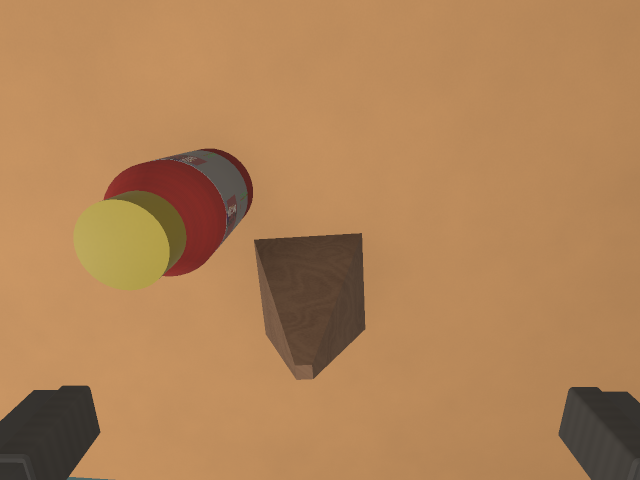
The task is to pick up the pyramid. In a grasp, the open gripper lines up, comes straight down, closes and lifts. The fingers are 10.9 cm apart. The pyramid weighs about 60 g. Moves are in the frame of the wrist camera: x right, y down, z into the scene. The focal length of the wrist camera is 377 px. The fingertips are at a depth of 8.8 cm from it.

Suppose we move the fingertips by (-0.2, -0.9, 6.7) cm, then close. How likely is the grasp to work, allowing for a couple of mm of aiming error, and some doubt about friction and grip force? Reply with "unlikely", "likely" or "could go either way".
could go either way
